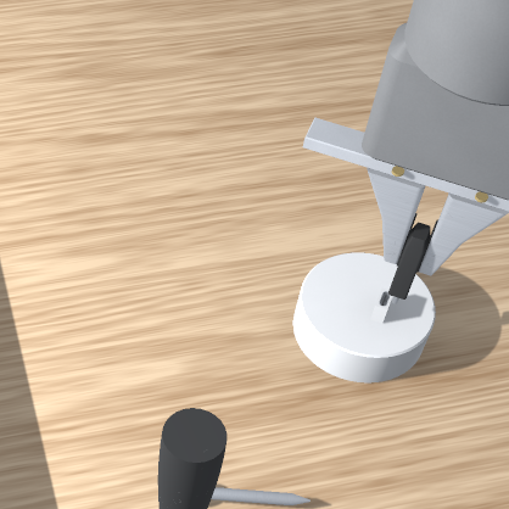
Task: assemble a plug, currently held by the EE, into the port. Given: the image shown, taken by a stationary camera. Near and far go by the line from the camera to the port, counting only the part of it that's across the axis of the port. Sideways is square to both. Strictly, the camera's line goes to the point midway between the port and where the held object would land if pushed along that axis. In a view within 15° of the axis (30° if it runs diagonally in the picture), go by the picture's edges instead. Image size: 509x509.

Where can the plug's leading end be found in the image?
(396, 297)

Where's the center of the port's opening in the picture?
(384, 298)

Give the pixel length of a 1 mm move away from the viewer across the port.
1.6

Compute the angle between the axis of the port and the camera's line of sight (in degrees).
42°

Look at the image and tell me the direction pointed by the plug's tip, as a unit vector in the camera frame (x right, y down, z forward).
[-0.03, 0.53, 0.85]

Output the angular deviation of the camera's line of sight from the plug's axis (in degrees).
42°

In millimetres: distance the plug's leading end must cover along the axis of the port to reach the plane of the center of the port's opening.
2.0 mm

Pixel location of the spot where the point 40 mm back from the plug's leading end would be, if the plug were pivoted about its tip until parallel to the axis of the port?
(419, 237)

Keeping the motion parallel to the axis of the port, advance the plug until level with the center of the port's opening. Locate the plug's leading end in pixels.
(395, 300)

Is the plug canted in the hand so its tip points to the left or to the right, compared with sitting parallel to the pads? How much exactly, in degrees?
0°

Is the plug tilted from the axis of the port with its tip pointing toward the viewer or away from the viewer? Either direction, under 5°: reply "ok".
ok

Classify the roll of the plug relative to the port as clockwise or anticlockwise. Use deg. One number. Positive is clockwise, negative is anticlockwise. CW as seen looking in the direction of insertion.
0

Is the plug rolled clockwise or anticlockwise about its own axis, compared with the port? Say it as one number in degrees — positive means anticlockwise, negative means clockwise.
0
